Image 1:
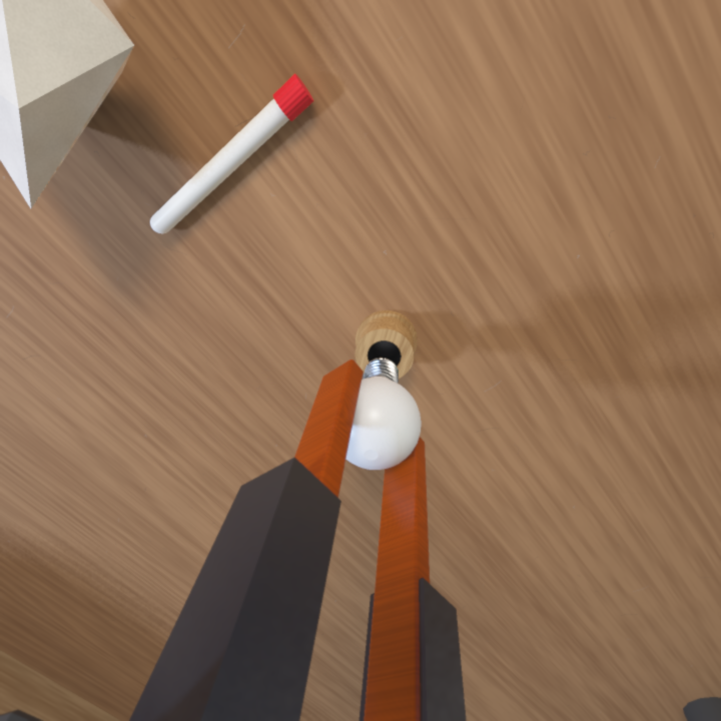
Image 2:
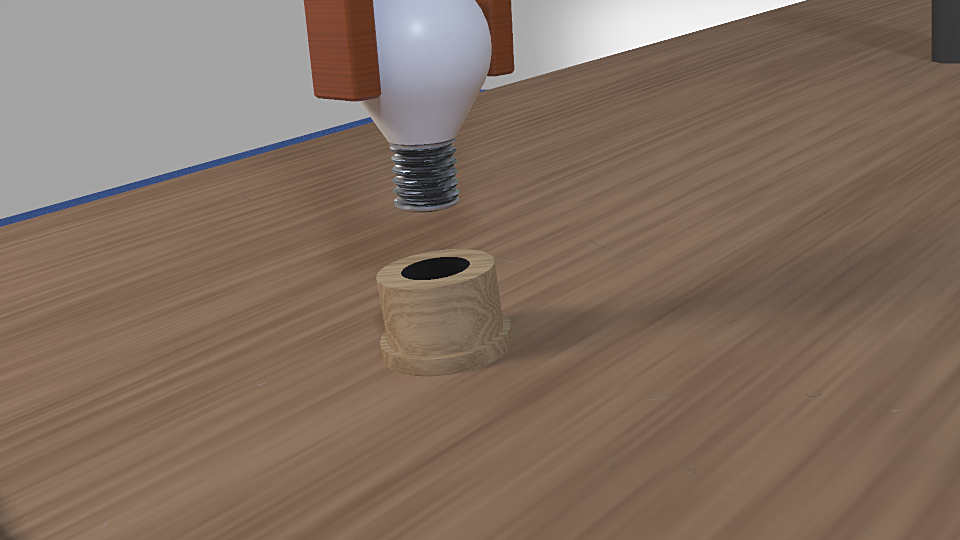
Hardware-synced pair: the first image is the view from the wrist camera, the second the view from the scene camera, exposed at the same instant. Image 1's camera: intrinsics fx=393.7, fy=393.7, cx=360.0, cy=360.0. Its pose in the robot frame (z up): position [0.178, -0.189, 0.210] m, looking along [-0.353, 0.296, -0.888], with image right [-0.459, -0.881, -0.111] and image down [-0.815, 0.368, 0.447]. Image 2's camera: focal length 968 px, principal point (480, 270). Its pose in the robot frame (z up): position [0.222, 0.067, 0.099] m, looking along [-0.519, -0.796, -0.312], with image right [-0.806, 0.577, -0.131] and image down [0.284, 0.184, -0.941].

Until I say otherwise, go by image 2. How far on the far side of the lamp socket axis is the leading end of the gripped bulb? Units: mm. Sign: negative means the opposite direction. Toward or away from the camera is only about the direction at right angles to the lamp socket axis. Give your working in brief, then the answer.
Image 2: leading end at (427, 204), lamp socket at (435, 268)
Image 1: leading end at (381, 372), lamp socket at (384, 356)
Let g be the gap along the axis, d the offset away from image 2's camera, and s the offset to the right in image 2
s ≈ 0.4 mm
In image 2 it looks 16.2 mm out along the axis: 0.95 g + 0.3 d = 16.2
In image 1 it looks -0.2 mm across the axis (right is positive): 1.0 d + 0.04 s = -0.2
Solving: g = 17.1 mm, d = -0.2 mm
Final answer: -0.2
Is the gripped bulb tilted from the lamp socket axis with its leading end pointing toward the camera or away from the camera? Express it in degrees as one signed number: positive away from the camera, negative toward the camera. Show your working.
If it were straight, the gripped bulb would be seen about 76° from end-on
It's seen about 76° from end-on
Its back end leans 76 - 76 = 0°
Final answer: 0
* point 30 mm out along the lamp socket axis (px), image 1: (380, 384)
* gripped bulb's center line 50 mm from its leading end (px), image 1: (372, 442)
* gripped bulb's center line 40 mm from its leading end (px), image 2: (414, 43)
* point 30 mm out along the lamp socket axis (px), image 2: (418, 155)
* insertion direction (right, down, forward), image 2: [0.13, 0.94, 0.31]
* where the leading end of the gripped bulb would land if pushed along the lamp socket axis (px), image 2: (437, 268)
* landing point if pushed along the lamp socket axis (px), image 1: (383, 356)
